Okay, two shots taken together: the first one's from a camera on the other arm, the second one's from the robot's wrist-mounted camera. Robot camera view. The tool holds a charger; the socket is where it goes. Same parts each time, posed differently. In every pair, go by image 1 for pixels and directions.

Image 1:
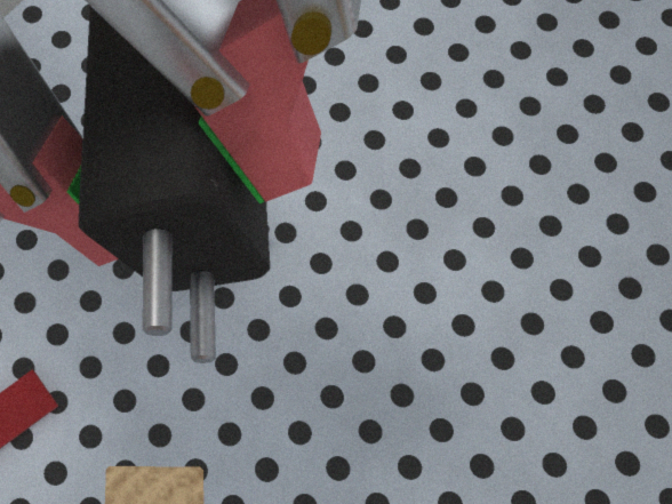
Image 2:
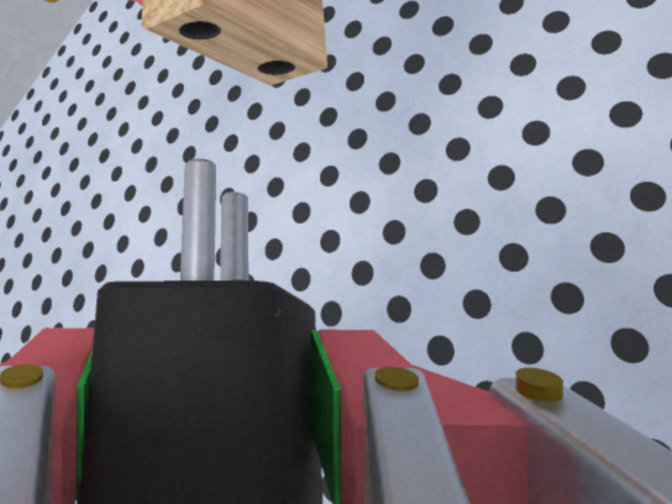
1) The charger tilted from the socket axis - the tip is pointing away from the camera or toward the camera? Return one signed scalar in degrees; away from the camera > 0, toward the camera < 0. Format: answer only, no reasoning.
+2
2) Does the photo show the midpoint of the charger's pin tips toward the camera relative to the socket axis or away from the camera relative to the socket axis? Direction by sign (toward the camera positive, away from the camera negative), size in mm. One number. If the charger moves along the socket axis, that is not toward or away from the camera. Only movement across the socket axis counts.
+0.2
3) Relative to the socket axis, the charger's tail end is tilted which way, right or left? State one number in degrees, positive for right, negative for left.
0
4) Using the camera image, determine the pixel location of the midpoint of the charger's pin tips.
(182, 348)
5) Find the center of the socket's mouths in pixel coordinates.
(154, 477)
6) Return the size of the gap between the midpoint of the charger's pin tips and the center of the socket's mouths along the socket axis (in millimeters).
20.1 mm

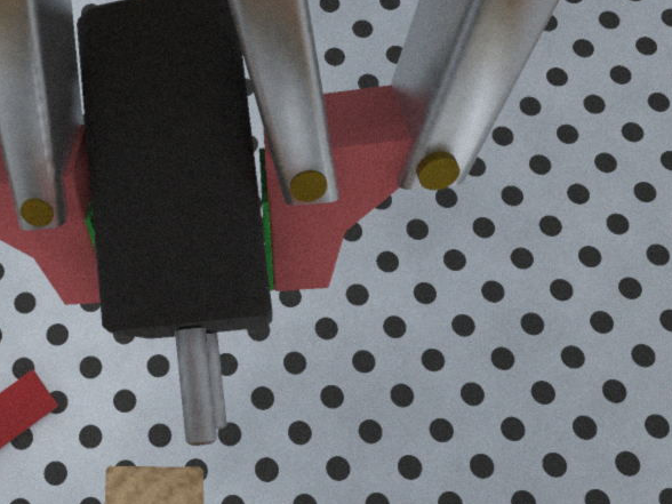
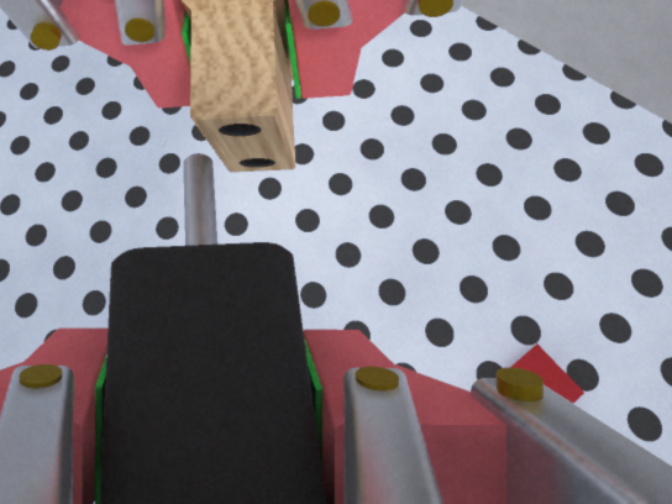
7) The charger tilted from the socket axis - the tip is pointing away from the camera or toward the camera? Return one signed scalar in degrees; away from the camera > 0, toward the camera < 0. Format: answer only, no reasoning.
+15
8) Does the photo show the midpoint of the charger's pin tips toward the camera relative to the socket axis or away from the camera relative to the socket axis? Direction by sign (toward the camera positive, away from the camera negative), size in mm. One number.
-0.7
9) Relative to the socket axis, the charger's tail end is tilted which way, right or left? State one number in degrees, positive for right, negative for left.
-5
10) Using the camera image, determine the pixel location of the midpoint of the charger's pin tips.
(208, 435)
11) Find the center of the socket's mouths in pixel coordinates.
(154, 477)
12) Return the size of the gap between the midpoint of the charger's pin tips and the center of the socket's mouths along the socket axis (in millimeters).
6.4 mm

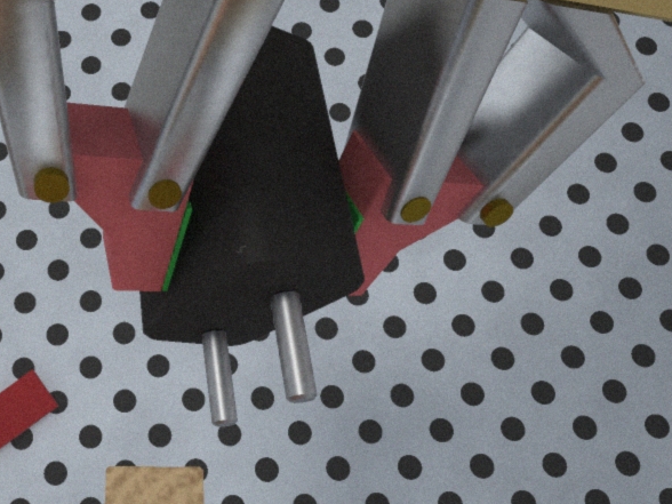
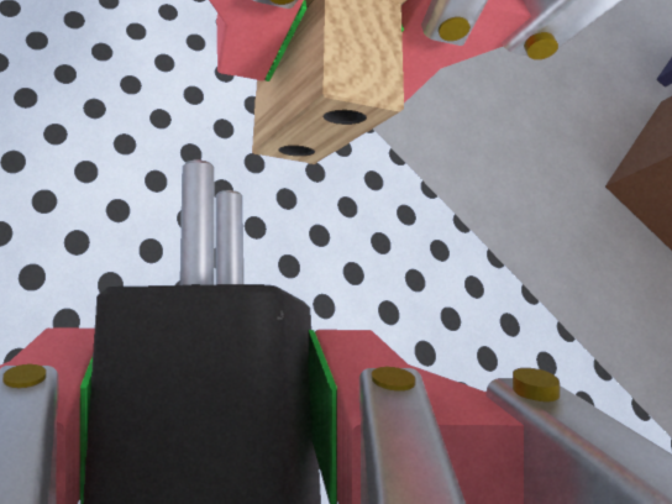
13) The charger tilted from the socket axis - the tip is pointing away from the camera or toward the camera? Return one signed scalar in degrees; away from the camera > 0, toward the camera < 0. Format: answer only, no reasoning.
+1
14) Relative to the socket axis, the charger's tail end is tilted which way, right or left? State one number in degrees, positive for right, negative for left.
-5
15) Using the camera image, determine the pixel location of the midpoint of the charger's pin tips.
(260, 413)
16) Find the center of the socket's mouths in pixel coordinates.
(154, 477)
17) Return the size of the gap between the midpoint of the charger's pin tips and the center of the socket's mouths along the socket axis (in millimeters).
9.7 mm

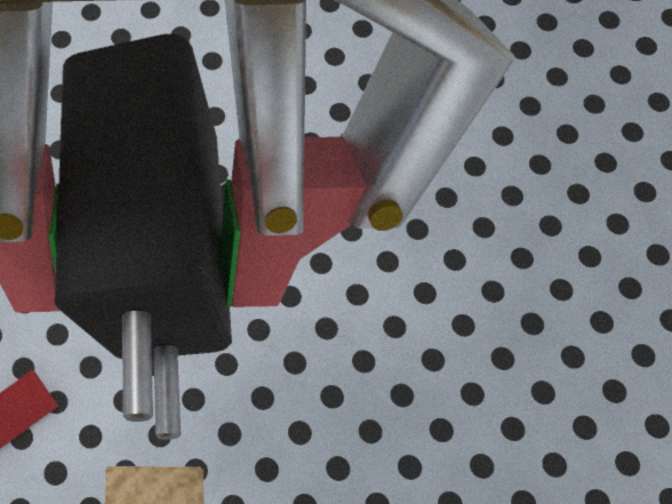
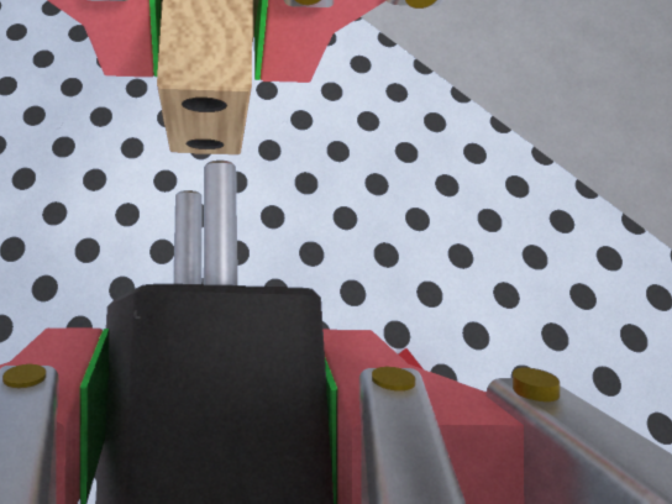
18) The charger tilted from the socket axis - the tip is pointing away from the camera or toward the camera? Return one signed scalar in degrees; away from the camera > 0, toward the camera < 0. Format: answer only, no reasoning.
0
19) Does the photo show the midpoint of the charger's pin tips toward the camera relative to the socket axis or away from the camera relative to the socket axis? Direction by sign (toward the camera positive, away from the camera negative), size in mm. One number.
-2.3
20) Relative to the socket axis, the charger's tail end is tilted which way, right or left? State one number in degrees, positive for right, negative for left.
-2
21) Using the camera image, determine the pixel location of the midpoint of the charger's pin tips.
(154, 429)
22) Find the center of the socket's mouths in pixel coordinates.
(154, 477)
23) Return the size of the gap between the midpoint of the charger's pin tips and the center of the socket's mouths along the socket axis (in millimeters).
7.5 mm

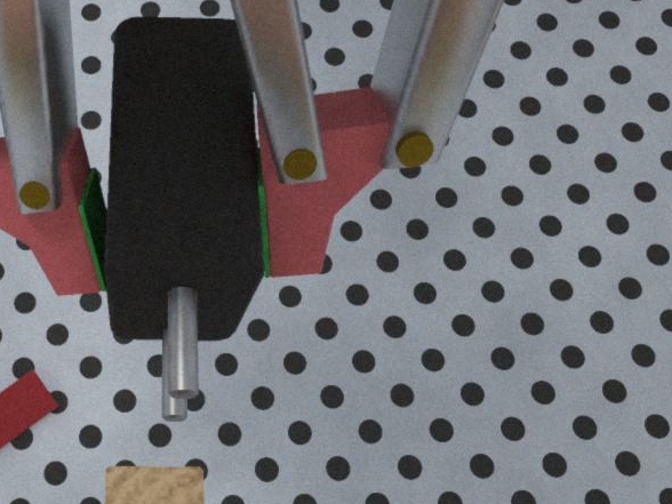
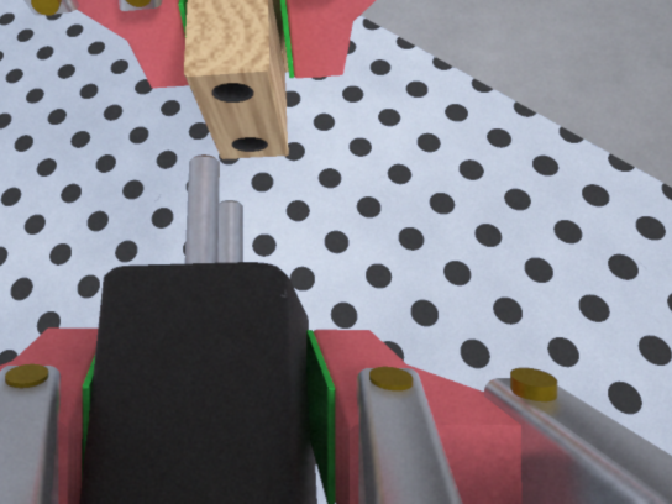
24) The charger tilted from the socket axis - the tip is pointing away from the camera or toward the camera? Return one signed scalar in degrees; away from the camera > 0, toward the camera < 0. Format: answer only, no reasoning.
0
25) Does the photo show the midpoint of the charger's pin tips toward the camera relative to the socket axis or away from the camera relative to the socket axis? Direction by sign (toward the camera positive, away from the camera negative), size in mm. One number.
-0.3
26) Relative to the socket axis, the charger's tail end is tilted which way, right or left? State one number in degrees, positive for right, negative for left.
0
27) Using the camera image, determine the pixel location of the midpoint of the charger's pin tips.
(178, 409)
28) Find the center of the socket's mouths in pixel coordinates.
(154, 477)
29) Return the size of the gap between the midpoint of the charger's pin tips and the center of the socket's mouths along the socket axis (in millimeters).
10.3 mm
